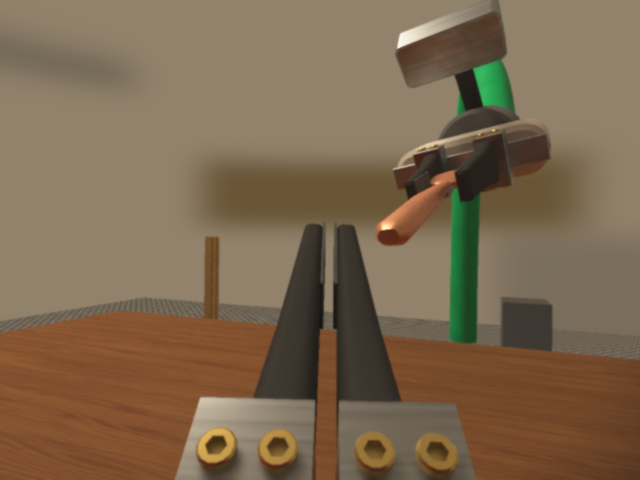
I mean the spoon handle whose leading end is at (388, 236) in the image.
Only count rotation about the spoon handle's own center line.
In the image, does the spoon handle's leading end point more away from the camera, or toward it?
Toward
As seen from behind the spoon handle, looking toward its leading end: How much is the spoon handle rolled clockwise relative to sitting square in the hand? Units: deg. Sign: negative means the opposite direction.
-3
